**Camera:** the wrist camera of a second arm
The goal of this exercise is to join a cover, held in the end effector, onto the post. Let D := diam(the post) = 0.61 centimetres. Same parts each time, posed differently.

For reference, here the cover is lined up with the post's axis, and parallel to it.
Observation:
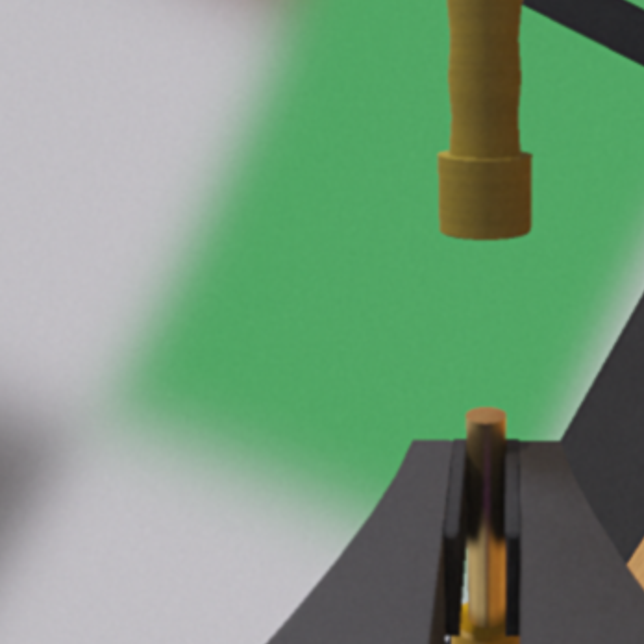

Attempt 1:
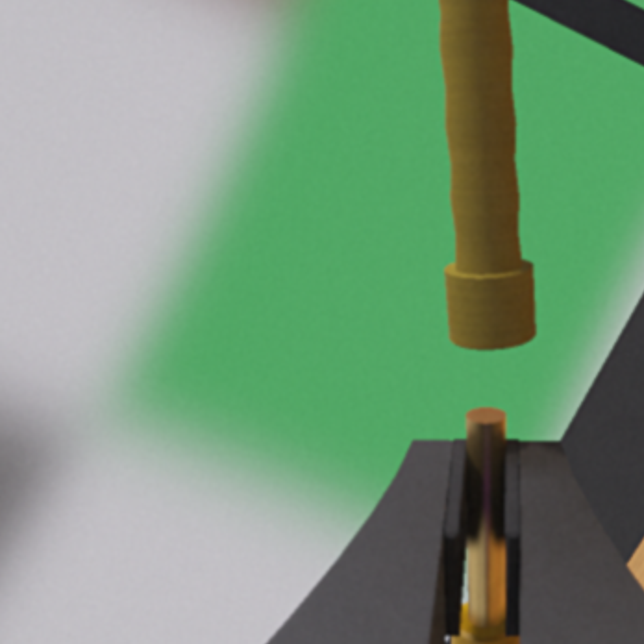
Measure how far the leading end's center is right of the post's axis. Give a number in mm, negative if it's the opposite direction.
1.0
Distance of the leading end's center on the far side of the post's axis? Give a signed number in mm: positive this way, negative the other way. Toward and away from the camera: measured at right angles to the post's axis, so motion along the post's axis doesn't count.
1.6
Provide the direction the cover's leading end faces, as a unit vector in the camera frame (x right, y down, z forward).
[0.04, 0.95, 0.31]

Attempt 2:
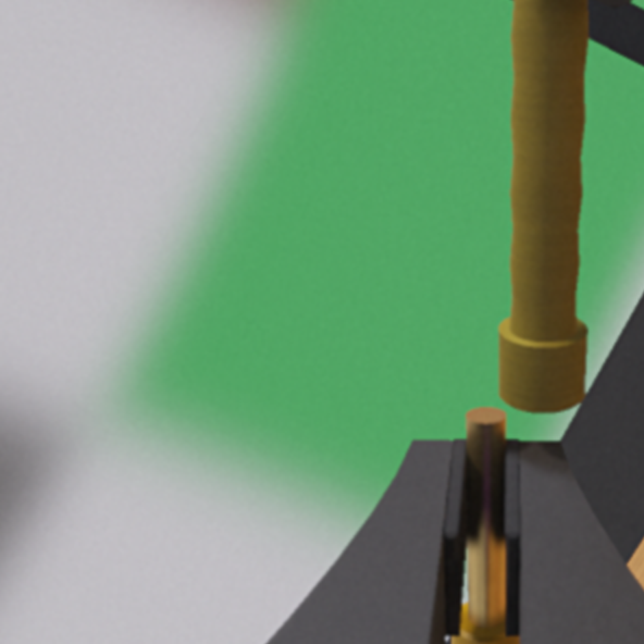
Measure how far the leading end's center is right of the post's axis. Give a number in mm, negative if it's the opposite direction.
8.3
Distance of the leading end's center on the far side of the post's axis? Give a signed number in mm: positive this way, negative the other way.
0.0
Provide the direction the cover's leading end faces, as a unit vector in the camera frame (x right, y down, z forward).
[-0.01, 0.91, 0.41]

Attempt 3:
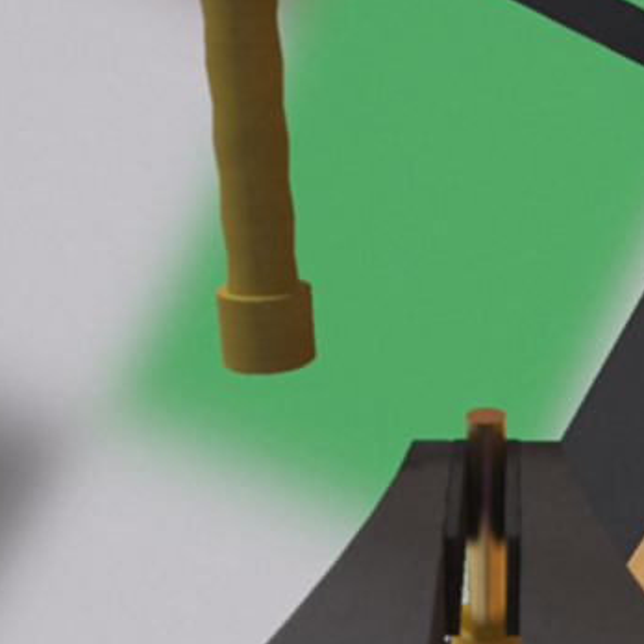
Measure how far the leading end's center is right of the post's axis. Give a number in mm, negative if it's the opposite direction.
-30.8
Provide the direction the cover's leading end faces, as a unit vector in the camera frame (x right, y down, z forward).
[-0.01, 0.95, 0.31]

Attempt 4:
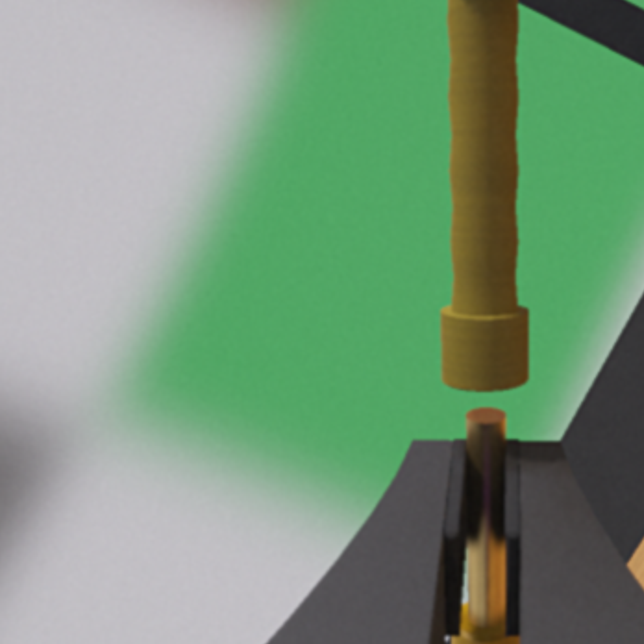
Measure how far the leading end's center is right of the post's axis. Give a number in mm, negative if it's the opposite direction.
-0.1
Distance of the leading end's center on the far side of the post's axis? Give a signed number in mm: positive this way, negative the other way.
0.0
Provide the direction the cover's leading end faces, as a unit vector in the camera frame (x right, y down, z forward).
[0.00, 0.98, 0.22]

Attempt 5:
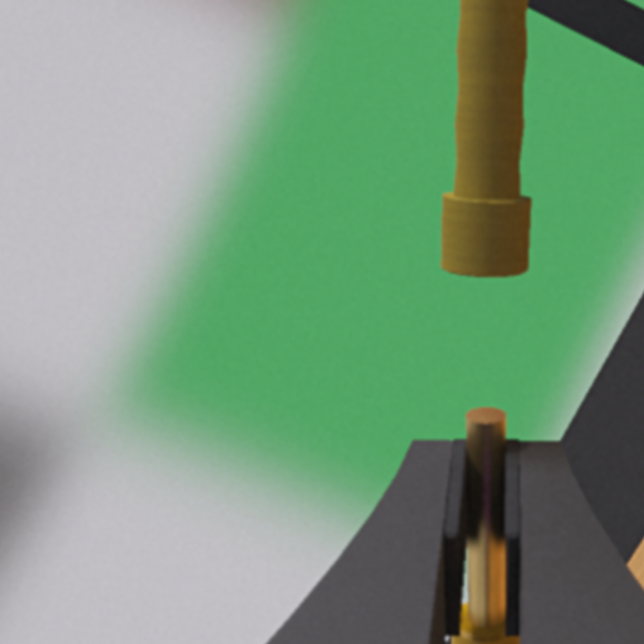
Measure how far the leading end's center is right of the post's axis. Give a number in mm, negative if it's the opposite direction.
-0.1
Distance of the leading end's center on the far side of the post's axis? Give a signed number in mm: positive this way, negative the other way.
4.4
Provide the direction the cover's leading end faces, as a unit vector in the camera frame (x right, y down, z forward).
[-0.04, 0.96, 0.27]
